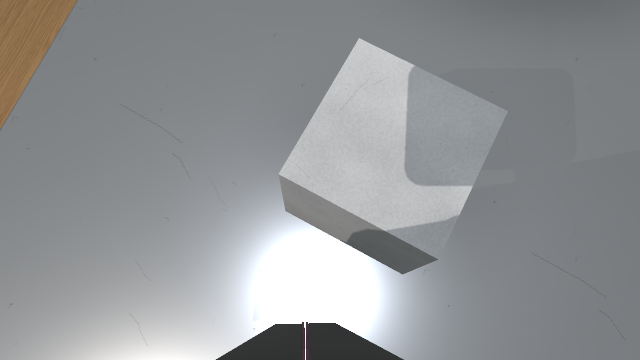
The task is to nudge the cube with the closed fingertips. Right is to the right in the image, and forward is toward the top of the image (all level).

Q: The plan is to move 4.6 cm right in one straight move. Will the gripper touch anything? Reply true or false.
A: false

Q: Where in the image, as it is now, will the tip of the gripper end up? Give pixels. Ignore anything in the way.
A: (449, 328)

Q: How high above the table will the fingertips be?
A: 2.9 cm

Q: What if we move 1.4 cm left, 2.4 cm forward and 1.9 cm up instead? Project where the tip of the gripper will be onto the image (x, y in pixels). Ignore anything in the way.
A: (256, 244)
